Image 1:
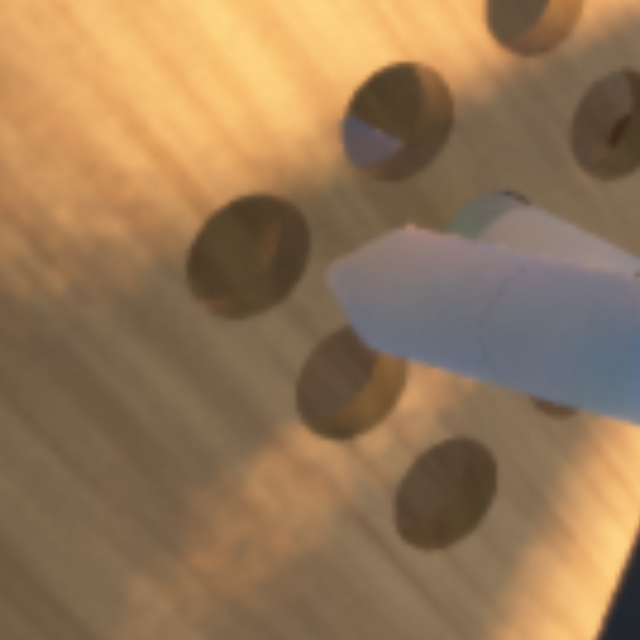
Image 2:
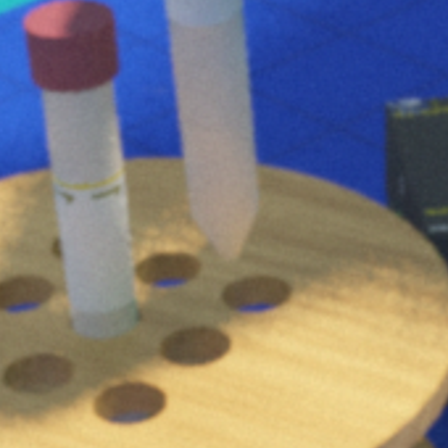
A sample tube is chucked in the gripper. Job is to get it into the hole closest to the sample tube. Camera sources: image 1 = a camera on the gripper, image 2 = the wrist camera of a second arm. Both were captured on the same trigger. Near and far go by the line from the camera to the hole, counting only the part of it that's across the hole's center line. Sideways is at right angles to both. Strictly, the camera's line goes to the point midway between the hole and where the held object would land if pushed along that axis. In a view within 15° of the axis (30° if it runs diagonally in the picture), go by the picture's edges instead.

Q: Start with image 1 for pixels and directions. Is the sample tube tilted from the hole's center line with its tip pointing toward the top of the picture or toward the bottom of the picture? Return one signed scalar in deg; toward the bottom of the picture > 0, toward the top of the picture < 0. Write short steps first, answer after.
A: Tip at [339, 274]
30 mm back along its center line: [583, 336]
If it were straight, that would be at [557, 405]
The difference has a component of 72.6 px toward the top of the picture
At about 15.17 px/mm, that's 72.6 / 15.17 = 4.8 mm
Its tail end leans asin(4.8 / 30) = 9° that way, so its tip points toward the bottom of the picture
Answer: 9

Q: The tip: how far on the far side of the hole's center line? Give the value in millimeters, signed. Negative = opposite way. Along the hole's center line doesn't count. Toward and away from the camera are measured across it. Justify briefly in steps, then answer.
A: Image 1: tip at [339, 274], hole at [249, 256]
Image 2: tip at [229, 255], hole at [256, 293]
Let g be the gap along the axis, d the offset away from image 1's camera, and s the offset downward in image 1
s ≈ -2.4 mm
In image 1 it looks 6.4 mm out along the axis: 0.54 g + 0.84 d + 0.01 s = 6.4
In image 2 it looks 5.7 mm out along the axis: 0.85 g + 0.17 d + 0.49 s = 5.7
Solving: g = 7.5 mm, d = 2.8 mm
Answer: 2.8

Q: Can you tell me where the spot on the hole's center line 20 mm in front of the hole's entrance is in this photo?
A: [378, 337]

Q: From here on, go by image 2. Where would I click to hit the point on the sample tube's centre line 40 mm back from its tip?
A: [204, 9]

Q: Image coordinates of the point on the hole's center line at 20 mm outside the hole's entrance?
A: [248, 169]

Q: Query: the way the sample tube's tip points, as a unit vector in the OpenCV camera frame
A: [0.12, 0.66, 0.74]

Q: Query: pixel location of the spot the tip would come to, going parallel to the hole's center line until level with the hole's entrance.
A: [232, 300]

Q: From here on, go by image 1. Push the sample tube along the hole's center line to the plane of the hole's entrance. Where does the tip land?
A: [293, 247]

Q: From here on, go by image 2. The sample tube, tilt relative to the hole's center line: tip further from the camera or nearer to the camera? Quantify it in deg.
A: Further, 9°

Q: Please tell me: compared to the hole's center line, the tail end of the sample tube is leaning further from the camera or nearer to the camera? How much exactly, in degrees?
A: Nearer, 9°

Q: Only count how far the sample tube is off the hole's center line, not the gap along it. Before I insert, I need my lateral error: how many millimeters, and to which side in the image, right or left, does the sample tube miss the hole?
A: 3.5 mm, left
